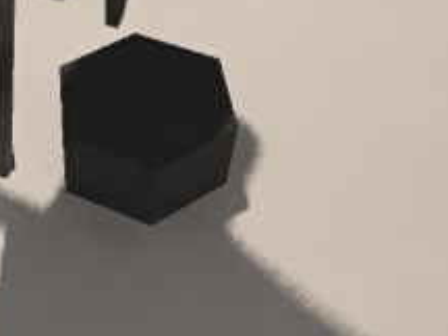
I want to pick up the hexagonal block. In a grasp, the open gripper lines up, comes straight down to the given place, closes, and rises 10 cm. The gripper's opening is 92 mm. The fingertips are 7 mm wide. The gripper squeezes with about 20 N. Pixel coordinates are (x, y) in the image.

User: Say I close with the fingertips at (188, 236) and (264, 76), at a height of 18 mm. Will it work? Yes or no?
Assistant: No
